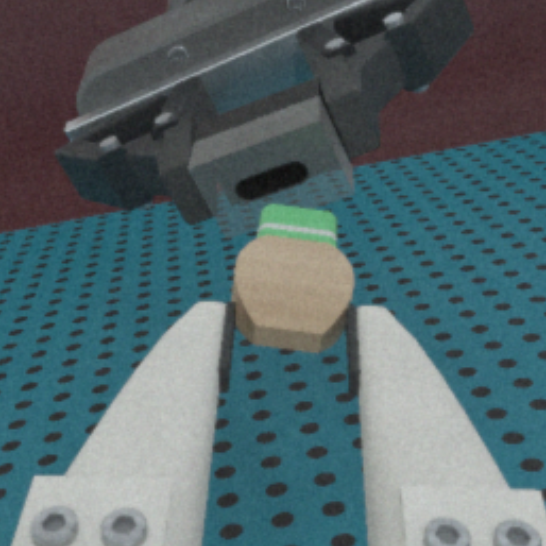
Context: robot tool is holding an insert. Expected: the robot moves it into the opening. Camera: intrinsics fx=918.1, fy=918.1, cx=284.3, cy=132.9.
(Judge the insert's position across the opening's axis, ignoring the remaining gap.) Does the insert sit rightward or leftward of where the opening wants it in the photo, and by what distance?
Rightward, 6.1 mm

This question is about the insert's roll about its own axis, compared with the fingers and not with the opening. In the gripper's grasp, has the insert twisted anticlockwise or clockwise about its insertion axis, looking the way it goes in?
Clockwise

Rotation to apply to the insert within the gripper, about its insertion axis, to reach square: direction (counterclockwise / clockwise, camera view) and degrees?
counterclockwise, 6°

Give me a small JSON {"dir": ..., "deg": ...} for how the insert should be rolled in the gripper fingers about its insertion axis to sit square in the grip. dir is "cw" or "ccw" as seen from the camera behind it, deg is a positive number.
{"dir": "ccw", "deg": 6}

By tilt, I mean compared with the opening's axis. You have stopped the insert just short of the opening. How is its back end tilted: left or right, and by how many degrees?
Left, 3°

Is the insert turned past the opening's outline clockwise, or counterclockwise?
clockwise

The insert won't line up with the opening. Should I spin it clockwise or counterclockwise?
Spin it 30° counterclockwise.

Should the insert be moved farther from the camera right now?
Yes
